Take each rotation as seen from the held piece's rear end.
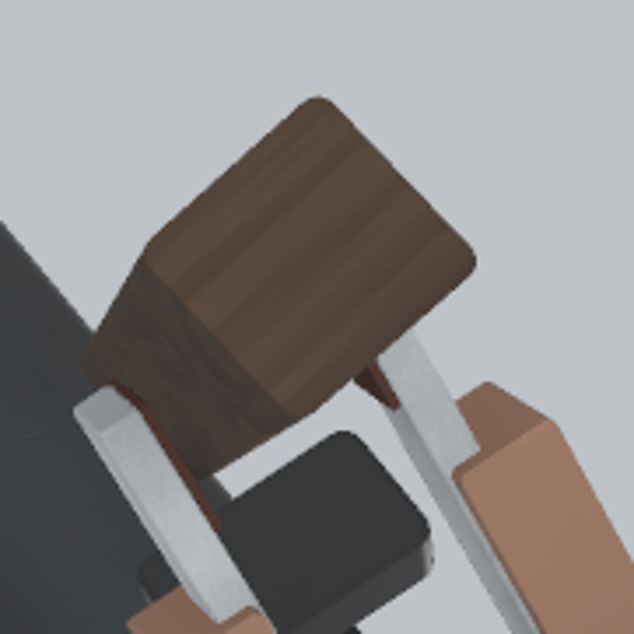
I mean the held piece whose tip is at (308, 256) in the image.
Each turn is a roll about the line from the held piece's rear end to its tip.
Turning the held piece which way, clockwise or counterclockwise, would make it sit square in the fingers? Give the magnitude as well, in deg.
counterclockwise, 7°
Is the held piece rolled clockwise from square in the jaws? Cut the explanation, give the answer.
yes
